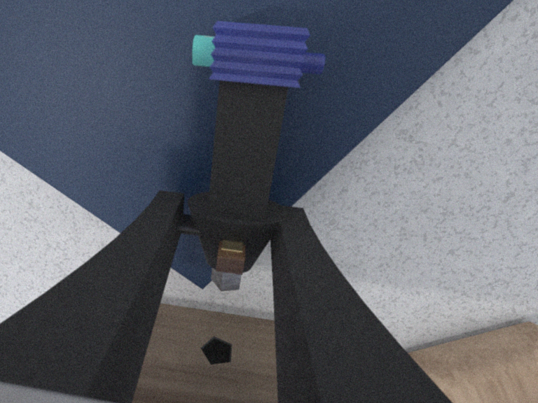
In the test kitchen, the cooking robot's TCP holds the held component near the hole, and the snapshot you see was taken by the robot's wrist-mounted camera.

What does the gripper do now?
It's lined up and straight, so guide it straight in.
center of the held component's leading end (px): [226, 281]
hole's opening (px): [217, 350]
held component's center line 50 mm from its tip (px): [251, 92]
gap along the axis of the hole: 27.4 mm
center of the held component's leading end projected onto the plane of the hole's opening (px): [217, 351]
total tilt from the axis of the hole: 0.1°
